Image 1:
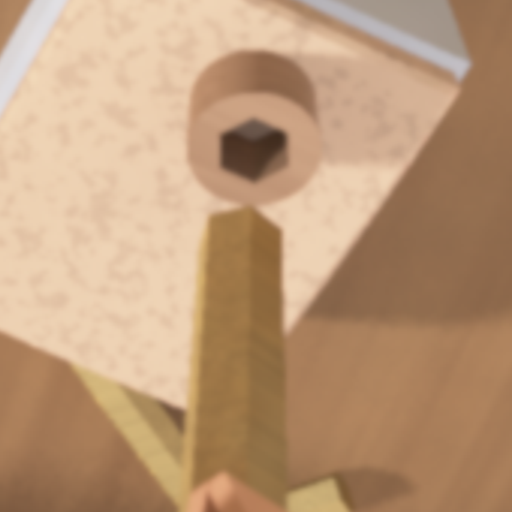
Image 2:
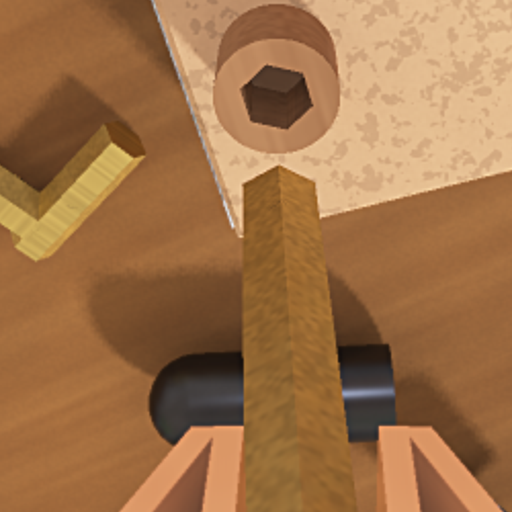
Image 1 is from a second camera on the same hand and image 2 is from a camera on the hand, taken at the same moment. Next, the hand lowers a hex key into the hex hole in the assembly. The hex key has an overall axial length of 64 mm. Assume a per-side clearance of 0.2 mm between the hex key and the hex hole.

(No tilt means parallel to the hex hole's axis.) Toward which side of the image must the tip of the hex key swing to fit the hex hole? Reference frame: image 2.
Right
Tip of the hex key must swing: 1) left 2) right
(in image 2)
2
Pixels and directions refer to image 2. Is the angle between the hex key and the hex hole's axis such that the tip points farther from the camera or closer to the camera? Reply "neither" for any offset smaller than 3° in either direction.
neither
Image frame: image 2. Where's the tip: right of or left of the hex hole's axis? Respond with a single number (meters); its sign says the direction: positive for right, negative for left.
0.0003
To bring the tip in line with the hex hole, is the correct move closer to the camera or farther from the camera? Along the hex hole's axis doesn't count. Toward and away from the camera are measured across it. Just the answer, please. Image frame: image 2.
Closer
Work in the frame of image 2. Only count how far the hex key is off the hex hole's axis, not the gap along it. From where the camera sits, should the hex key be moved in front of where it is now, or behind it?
in front
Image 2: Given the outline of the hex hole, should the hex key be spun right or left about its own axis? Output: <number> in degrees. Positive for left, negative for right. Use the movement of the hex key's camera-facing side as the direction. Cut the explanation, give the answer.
15
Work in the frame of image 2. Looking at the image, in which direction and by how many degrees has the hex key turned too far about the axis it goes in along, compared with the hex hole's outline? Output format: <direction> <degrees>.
clockwise 15
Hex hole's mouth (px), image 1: (254, 150)
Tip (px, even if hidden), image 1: (240, 235)
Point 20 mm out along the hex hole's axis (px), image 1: (257, 248)
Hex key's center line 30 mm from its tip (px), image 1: (234, 438)
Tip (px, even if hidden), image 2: (278, 198)
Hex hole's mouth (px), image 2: (276, 97)
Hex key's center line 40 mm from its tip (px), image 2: (298, 502)
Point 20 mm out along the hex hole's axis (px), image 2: (275, 184)
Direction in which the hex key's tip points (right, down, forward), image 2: [-0.06, -0.39, 0.92]
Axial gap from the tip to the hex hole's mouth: 0.0193 m
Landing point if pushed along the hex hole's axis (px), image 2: (279, 113)
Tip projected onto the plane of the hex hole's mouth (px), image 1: (239, 141)
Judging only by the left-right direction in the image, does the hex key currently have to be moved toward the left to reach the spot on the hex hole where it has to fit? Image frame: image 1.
No
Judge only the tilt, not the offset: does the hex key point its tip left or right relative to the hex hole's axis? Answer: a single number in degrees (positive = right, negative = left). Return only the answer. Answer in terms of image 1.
1
